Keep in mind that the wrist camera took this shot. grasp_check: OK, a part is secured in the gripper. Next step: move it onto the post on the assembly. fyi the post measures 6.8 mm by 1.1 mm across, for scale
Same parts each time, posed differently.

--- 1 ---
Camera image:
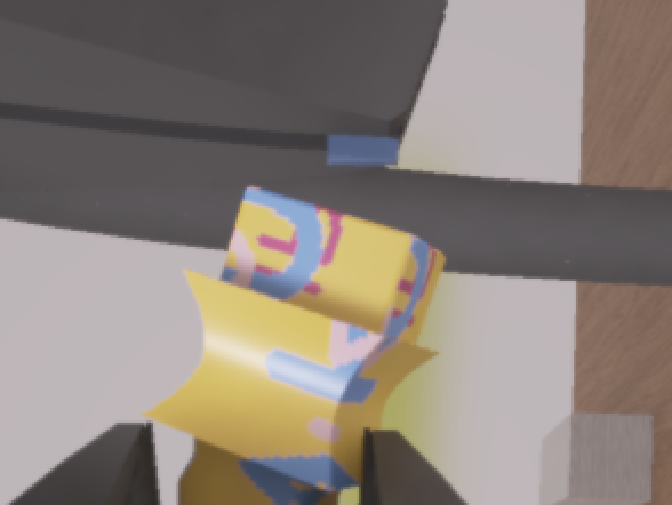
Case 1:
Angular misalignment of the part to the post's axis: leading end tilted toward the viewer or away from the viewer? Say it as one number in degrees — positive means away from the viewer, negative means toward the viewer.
-27
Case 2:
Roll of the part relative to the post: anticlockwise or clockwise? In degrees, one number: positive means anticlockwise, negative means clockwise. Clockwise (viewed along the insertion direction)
18
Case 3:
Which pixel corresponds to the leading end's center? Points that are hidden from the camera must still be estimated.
x=349, y=221
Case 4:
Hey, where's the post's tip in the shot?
x=362, y=163
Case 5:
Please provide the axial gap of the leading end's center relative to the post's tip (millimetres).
8.6

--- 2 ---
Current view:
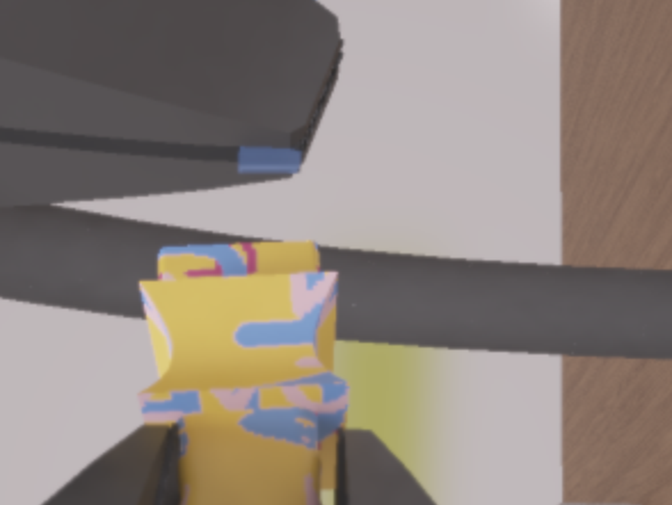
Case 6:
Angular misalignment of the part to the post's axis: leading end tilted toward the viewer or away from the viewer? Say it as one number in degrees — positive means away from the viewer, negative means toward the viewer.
8
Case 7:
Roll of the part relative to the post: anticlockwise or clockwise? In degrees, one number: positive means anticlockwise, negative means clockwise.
0
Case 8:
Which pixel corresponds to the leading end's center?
x=241, y=278
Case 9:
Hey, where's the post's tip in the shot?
x=269, y=171
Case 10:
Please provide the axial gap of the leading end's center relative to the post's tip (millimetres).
12.2
